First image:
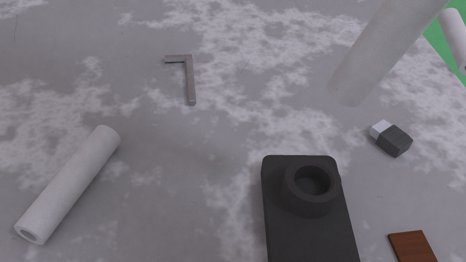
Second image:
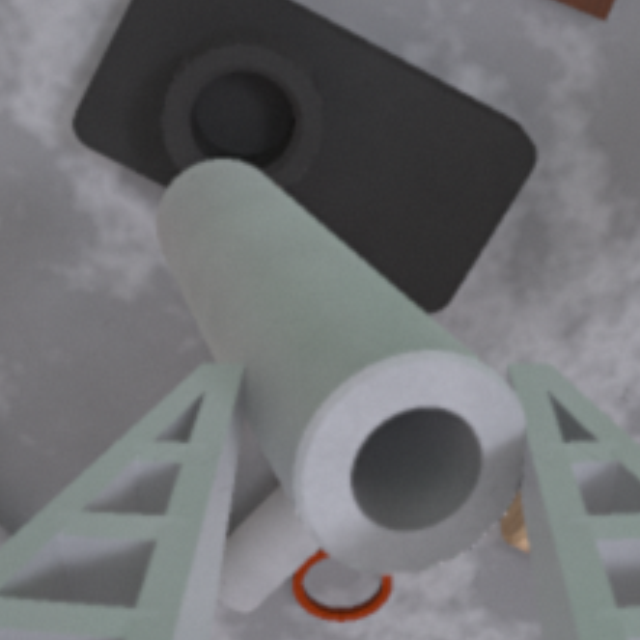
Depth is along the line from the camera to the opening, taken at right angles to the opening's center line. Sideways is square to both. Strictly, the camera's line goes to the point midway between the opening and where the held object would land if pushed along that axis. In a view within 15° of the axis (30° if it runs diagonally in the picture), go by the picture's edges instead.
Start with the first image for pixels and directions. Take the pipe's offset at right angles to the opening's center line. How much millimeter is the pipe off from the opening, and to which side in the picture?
3 mm to the right

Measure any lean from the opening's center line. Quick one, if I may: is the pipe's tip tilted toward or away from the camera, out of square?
Away

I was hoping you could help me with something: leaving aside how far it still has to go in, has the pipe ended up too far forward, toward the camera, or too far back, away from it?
back

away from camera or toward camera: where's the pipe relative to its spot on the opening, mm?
away from camera, 4 mm

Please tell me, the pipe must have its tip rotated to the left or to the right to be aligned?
To the right.

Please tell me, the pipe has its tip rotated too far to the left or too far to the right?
Too far to the left.
